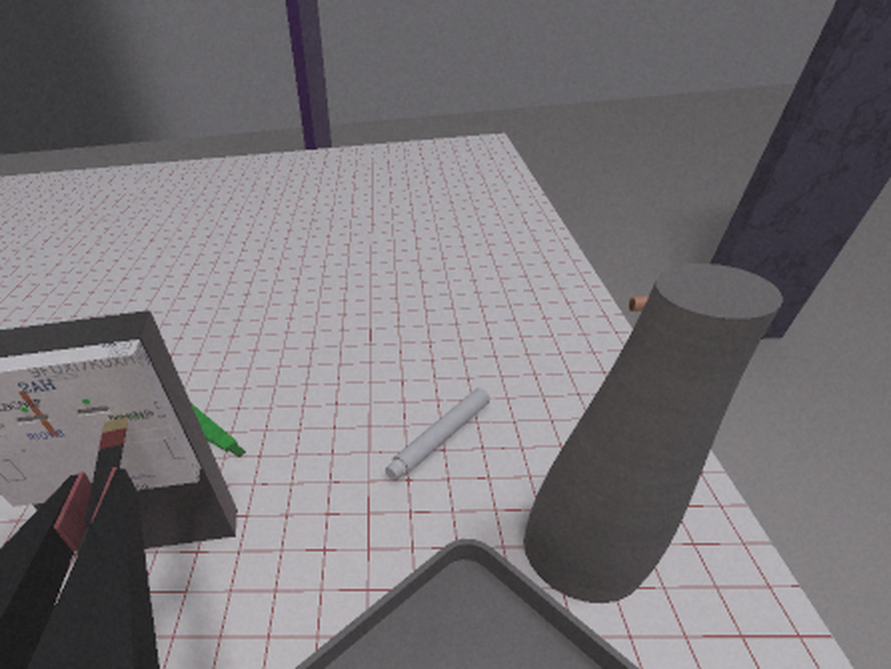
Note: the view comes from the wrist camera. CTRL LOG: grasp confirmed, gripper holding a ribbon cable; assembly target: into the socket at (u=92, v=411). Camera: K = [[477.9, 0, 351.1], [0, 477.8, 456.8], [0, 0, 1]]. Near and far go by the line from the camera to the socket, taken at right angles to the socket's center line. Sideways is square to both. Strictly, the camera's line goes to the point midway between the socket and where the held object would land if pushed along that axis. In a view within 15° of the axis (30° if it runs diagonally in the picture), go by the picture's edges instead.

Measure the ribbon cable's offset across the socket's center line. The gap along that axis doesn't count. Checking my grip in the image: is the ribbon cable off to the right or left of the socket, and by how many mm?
Right, 6.9 mm
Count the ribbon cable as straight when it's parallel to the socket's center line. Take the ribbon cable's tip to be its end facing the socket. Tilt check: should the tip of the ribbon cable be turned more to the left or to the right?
right
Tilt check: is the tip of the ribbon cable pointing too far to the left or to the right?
left
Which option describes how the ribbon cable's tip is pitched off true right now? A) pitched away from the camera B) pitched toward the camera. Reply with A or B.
B
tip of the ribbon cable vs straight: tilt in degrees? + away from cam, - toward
-10°
